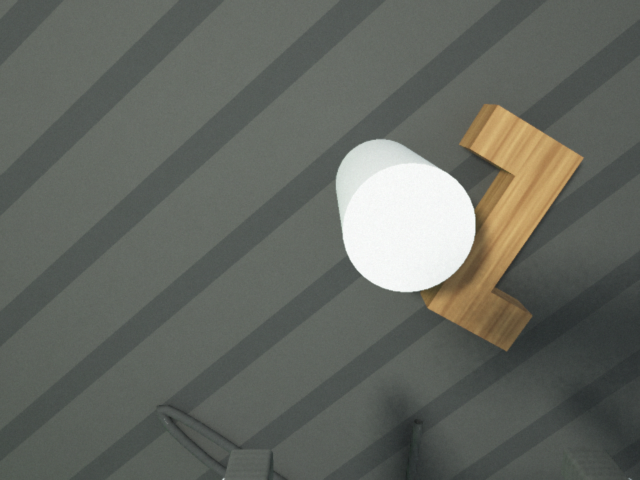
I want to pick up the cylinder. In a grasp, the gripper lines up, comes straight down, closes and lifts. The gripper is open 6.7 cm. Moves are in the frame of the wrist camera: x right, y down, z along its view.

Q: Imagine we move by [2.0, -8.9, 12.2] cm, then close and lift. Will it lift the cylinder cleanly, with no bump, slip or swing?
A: No.
